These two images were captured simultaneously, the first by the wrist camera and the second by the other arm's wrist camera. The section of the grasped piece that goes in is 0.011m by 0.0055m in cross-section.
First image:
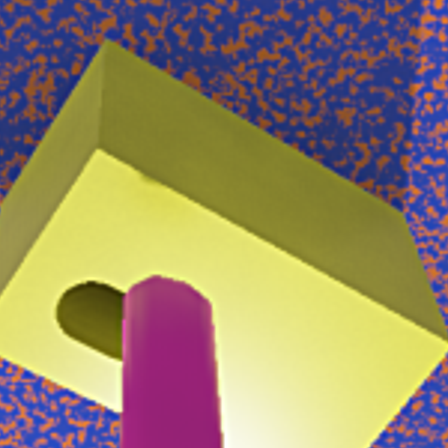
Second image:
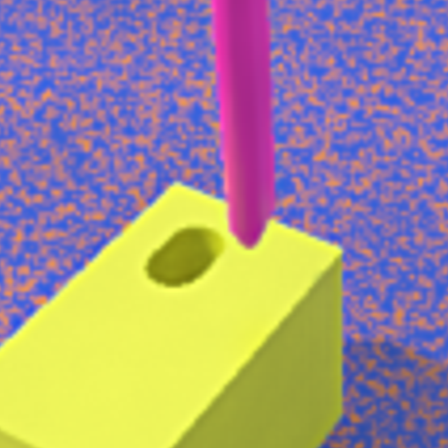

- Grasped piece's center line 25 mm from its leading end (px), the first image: [171, 407]
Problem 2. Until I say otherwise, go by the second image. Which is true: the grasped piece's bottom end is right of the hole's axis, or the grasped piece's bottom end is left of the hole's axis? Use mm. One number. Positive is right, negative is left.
10.8
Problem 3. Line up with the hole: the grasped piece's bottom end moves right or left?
Left
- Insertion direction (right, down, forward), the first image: [-0.12, -0.49, 0.86]
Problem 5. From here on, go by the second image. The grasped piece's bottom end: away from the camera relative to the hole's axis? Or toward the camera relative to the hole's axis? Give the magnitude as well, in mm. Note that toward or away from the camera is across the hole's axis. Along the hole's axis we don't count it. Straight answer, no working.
Toward, 8.6 mm
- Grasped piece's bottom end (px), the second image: [253, 234]
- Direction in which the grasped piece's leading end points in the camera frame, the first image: [-0.12, -0.49, 0.86]
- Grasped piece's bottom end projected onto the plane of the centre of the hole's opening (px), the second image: [255, 287]
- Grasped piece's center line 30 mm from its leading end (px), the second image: [244, 70]
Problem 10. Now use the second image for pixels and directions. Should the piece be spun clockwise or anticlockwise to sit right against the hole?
clockwise
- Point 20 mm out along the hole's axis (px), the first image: [106, 409]
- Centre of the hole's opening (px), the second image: [185, 255]
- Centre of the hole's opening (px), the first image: [111, 322]
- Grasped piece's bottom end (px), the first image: [168, 289]
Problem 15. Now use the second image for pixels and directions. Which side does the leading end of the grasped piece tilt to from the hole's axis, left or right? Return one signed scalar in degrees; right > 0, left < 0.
0
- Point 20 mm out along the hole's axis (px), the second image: [175, 158]
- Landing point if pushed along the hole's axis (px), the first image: [167, 246]
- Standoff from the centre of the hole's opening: 11.2 mm
